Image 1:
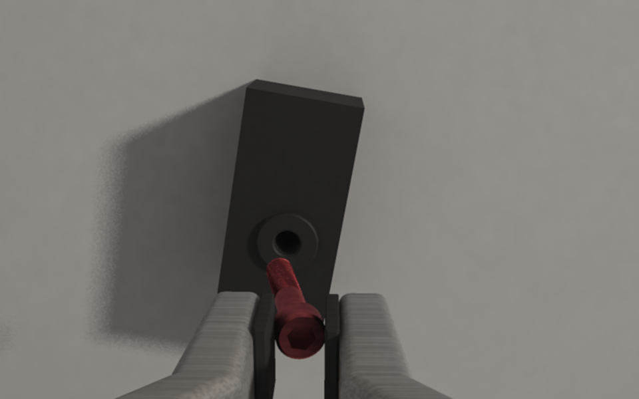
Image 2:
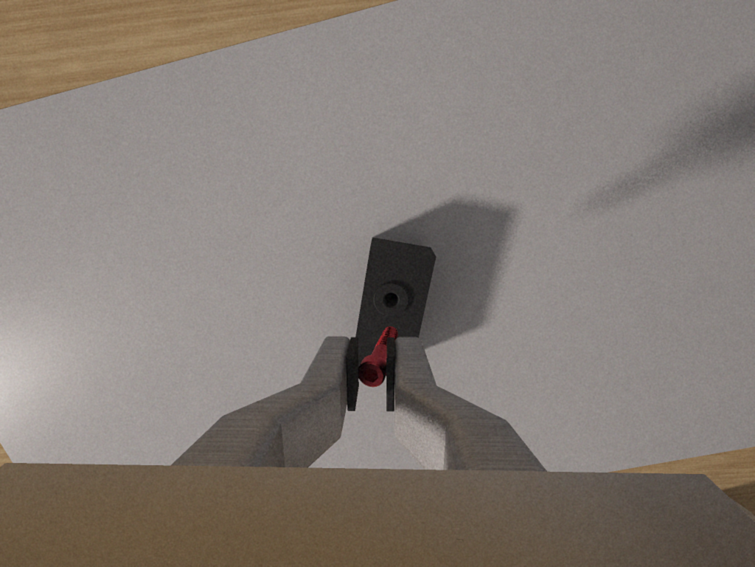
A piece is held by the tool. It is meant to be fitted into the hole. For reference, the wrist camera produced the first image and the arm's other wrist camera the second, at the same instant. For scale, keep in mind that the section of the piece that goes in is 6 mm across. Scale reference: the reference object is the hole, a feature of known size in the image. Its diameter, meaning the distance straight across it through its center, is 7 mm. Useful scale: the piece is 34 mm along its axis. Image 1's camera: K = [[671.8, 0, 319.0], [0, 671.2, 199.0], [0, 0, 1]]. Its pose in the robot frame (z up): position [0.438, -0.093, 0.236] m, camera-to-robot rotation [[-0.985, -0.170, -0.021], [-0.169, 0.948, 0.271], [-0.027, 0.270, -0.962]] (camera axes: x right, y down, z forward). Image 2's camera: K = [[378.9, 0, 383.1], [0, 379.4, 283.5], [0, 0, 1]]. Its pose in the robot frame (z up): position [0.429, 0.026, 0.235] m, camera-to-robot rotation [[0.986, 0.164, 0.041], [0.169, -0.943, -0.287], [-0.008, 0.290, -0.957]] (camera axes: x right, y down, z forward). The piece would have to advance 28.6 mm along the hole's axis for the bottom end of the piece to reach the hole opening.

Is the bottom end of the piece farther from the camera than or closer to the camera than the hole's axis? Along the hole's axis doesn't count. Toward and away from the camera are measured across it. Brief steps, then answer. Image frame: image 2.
Image 2: tip at (390, 332), hole at (391, 300)
Image 1: tip at (279, 269), hole at (287, 243)
Let g be the gap along the axis, d the offset away from image 2's camera, and s the offset to the right in image 2
s ≈ -0.5 mm
In image 2 it looks 13.1 mm out along the axis: 0.33 g + 0.94 d = 13.1
In image 1 it looks 6.1 mm out along the axis: 0.34 g - 0.91 d + 0.23 s = 6.1
Solving: g = 28.7 mm, d = 3.9 mm
Answer: Farther
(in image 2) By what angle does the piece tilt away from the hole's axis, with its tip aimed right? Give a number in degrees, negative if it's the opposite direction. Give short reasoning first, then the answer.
Tip at (390, 332)
30 mm back along its center line: (373, 369)
If it were straight, that would be at (391, 370)
The difference has a component of 18.6 px left
At about 3.05 px/mm, that's 18.6 / 3.05 = 6.1 mm
Its back end leans asin(6.1 / 30) = 12° that way, so its tip points right
Answer: 12
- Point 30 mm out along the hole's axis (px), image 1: (277, 288)
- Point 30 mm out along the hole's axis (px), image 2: (391, 325)
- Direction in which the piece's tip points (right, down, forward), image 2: [0.21, -0.29, 0.93]
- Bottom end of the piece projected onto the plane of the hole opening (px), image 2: (390, 307)
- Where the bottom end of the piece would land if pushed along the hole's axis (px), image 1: (288, 229)
